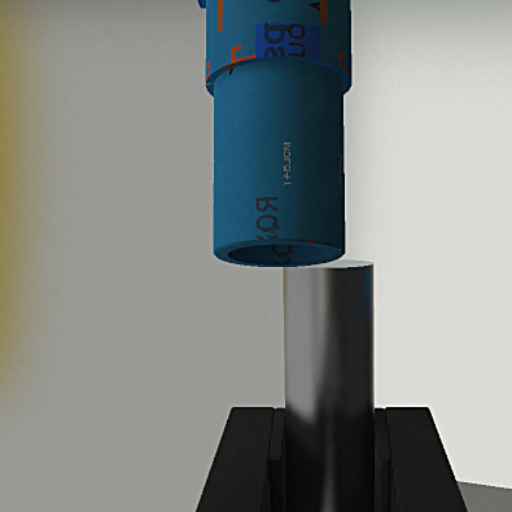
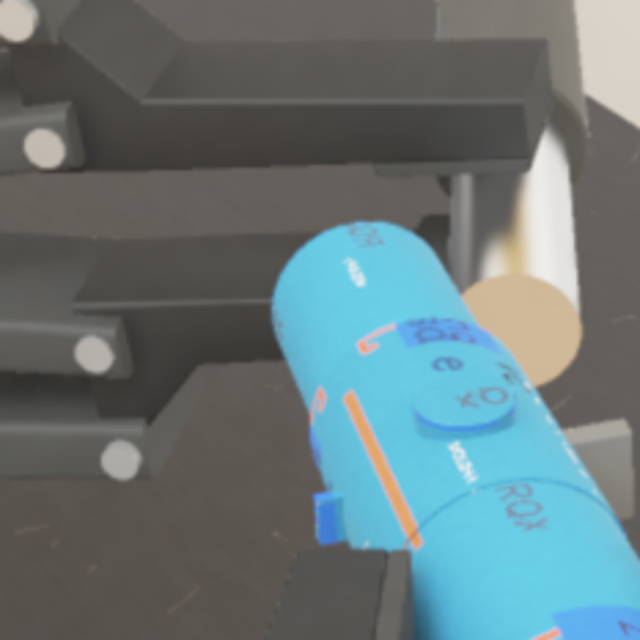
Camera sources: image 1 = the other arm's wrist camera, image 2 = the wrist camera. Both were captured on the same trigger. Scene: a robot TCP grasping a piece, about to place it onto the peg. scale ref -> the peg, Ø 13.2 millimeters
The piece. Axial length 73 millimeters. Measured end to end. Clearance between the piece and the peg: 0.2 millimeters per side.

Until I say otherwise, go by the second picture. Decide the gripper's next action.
Swing the piece's rear end 16° to the left and 3° away from the viewer, pivoting on its leading end. Shift the piece 15.1 mm to the right and 4.0 mm away from the viewer. Then guide it straight on.

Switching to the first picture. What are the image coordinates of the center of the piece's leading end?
(279, 255)

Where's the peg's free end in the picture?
(328, 263)

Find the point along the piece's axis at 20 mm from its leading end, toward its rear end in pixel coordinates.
(278, 108)

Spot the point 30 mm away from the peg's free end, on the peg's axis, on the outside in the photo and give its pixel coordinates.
(326, 51)

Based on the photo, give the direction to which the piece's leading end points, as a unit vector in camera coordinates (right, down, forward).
[0.00, 0.99, -0.15]

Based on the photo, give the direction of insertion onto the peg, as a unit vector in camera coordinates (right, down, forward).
[0.02, 0.99, 0.14]

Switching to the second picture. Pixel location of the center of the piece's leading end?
(359, 302)

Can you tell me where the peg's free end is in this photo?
(513, 332)

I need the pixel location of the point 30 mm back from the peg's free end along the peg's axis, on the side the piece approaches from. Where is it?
(517, 505)

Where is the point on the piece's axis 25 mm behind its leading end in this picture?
(425, 428)

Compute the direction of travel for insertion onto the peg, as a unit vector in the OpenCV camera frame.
[0.05, -0.50, 0.87]

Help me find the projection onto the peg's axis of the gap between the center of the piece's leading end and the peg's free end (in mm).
2.5 mm

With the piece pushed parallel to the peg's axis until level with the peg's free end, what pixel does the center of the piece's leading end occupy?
(360, 290)

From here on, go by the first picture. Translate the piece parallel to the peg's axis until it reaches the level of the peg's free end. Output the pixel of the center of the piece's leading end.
(279, 274)
